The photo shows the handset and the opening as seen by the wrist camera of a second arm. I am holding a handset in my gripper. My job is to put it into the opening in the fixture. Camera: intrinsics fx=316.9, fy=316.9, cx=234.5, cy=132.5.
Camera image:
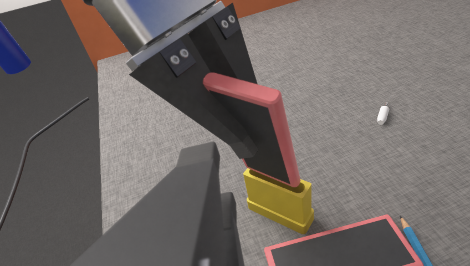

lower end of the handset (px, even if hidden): [272, 172]
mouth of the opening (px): [275, 178]
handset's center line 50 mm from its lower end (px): [260, 143]
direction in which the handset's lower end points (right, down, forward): [0.26, 0.53, 0.80]
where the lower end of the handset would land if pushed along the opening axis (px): [272, 178]
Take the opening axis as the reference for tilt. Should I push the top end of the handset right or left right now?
Right
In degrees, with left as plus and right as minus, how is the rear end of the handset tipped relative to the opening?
+6°
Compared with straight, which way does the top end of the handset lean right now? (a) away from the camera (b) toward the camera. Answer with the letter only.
b
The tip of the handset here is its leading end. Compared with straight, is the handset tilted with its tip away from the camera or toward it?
It's tilted with its tip away from the camera.
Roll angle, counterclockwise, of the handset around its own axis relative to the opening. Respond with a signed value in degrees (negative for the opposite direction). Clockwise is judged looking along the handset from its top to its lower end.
1
